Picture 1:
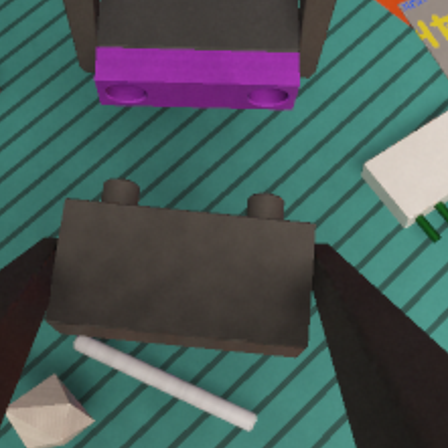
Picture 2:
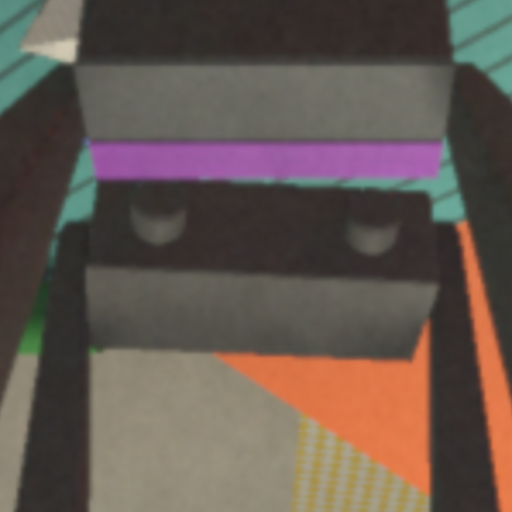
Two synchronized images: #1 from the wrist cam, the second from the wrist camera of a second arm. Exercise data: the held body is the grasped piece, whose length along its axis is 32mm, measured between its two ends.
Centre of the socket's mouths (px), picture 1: (197, 95)
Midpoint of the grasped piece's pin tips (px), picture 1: (194, 190)
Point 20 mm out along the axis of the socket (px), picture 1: (195, 181)
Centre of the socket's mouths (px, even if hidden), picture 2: (267, 138)
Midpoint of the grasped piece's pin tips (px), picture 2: (268, 202)
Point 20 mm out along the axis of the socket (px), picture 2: (268, 219)
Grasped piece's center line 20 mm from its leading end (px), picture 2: (258, 271)
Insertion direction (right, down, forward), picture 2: [0.00, -0.67, -0.74]
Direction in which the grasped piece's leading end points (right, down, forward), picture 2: [0.08, -0.67, -0.74]
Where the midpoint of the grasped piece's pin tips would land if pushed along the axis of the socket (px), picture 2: (266, 116)
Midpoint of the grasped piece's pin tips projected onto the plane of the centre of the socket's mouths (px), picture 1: (196, 102)
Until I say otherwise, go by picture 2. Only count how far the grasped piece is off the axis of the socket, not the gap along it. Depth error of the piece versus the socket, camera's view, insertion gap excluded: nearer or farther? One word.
farther
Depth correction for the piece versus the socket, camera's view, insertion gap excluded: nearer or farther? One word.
nearer
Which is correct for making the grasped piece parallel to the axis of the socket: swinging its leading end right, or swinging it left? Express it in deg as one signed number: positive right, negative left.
-5
